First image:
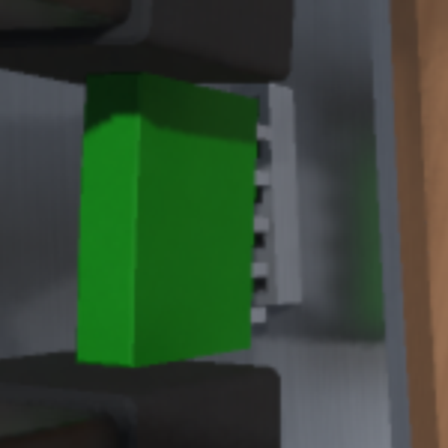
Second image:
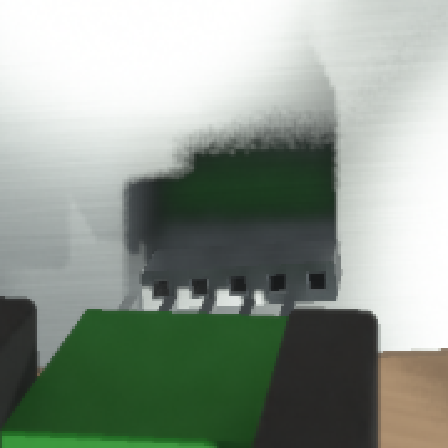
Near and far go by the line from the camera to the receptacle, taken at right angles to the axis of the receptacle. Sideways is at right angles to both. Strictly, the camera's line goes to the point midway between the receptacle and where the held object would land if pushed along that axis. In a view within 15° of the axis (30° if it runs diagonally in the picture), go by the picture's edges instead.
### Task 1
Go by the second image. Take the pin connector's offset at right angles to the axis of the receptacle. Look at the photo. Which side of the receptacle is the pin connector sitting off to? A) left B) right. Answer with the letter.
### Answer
A

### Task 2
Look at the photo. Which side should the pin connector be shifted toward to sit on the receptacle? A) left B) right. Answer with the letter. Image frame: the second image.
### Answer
B

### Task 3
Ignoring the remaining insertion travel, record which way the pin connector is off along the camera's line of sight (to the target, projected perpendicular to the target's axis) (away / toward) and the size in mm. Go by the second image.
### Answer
Away, 3 mm

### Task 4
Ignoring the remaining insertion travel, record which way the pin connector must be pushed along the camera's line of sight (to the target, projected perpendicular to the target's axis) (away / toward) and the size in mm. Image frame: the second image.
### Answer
Toward, 3 mm

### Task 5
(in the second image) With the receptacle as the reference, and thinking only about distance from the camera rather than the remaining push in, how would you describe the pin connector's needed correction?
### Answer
Closer to the camera

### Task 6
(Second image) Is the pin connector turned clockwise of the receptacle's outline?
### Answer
Yes.

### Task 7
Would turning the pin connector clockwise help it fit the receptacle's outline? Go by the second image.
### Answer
No.
